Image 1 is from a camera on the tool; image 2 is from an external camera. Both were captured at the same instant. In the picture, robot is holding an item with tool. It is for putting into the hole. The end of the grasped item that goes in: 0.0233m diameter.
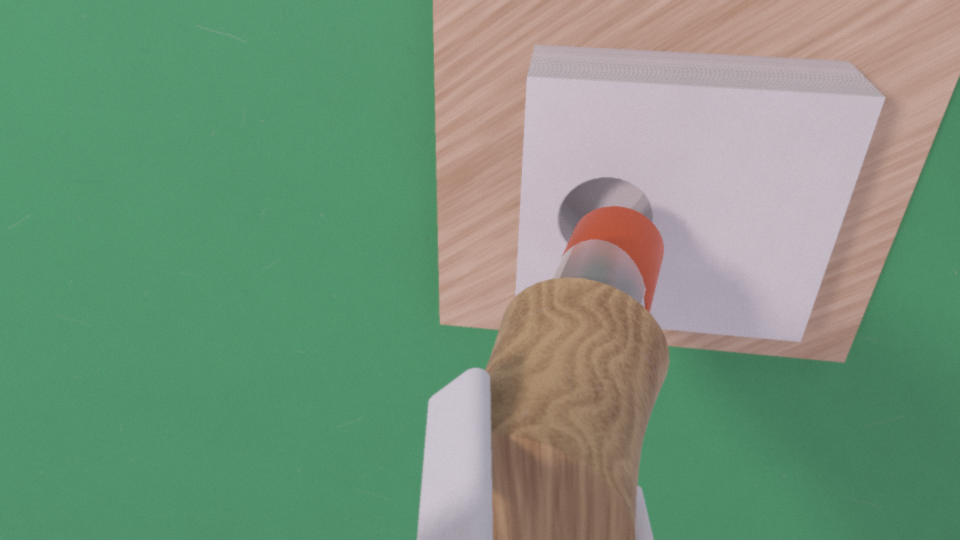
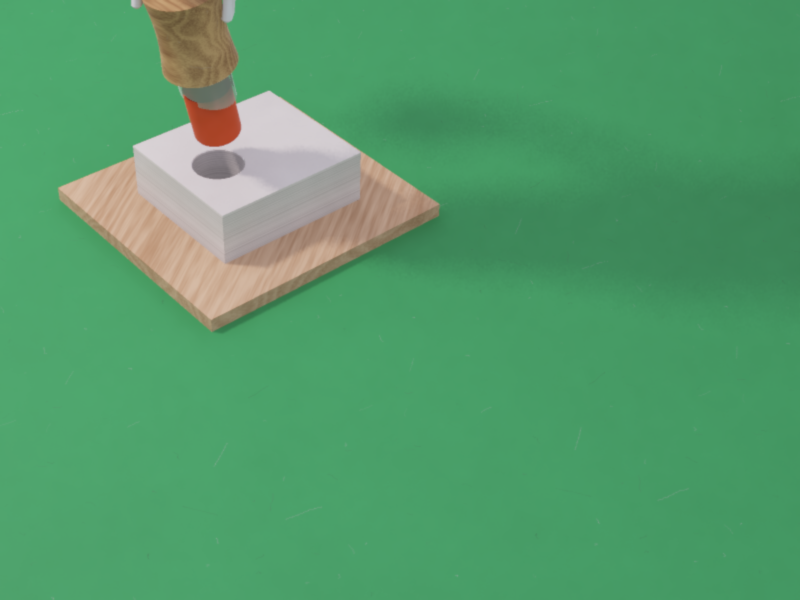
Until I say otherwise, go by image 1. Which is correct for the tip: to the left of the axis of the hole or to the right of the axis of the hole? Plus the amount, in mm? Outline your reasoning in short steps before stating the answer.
Tip at (617, 244), hole at (605, 220)
Gap along the axis ≈ 16.4 mm
Pushed straight in, it lands at (615, 213)
Its miss has a component of 11.2 px right
Scale that way ≈ 3.7 px/mm
Offset = 11.2 / 3.7 = 3.0 mm
Final answer: 3.0 mm right

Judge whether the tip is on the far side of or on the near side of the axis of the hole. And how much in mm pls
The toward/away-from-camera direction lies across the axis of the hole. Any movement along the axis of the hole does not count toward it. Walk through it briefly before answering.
Image 1: tip at (617, 244), hole at (605, 220)
Image 2: tip at (218, 131), hole at (218, 163)
Let g be the gap along the axis, d the offset away from image 1's camera, and s the offset to the right in image 1
s ≈ 3.0 mm
In image 1 it looks 6.3 mm out along the axis: 0.49 g + 0.87 d - 0.01 s = 6.3
In image 2 it looks 15.5 mm out along the axis: 0.83 g - 0.41 d + 0.38 s = 15.5
Solving: g = 16.3 mm, d = -1.9 mm
Final answer: 1.9 mm to the near side

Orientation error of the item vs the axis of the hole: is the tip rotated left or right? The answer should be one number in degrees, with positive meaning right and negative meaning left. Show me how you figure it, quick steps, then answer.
Tip at (617, 244)
50 mm back along its center line: (572, 373)
If it were straight, that would be at (625, 377)
The difference has a component of 52.7 px left
At about 5.13 px/mm, that's 52.7 / 5.13 = 10.3 mm
Its tail end leans asin(10.3 / 50) = 12° that way, so its tip points right
Final answer: 12
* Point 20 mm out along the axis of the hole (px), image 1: (606, 259)
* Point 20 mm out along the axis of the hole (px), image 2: (216, 129)
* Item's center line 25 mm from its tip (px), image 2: (207, 91)
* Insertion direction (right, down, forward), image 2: [-0.04, 0.76, 0.64]
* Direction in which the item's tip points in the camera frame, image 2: [0.09, 0.65, 0.75]
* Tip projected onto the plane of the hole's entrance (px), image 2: (219, 159)
